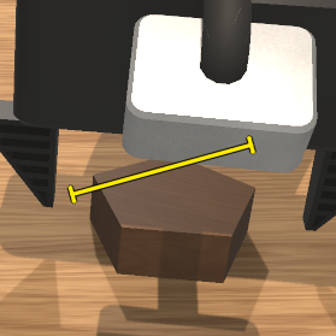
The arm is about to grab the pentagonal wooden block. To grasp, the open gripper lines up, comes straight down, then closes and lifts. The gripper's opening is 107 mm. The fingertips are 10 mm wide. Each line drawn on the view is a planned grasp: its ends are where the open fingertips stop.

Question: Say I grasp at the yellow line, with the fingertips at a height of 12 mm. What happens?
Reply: A finger catches its edge, and pushes it aside.
